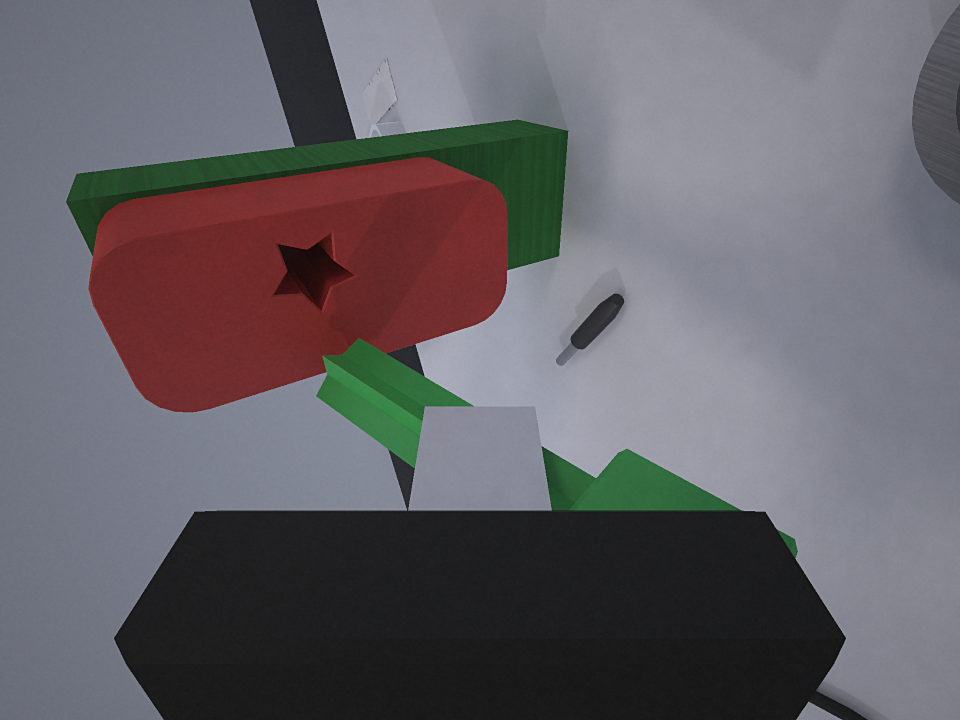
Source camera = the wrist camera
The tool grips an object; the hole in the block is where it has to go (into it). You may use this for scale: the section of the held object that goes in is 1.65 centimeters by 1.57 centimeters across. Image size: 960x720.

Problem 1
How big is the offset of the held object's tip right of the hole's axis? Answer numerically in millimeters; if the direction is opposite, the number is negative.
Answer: +1.1
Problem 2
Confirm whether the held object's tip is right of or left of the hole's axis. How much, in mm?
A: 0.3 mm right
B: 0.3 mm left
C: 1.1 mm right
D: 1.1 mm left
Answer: C
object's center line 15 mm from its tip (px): [384, 397]
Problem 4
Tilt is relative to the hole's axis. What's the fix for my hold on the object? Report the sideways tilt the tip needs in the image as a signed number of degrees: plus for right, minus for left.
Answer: 20°
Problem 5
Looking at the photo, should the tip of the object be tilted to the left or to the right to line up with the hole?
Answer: To the right.
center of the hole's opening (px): [313, 273]
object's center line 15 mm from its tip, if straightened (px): [363, 403]
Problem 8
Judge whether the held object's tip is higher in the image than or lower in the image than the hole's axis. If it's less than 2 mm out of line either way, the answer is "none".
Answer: lower
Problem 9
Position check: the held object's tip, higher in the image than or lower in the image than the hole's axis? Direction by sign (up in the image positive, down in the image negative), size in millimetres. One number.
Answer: -22.7
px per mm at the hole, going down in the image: 4.3
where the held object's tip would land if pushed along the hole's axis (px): [334, 358]
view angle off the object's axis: 47 degrees
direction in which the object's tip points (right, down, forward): [-0.77, -0.40, 0.50]
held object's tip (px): [342, 369]
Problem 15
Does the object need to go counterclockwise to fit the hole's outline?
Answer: Yes
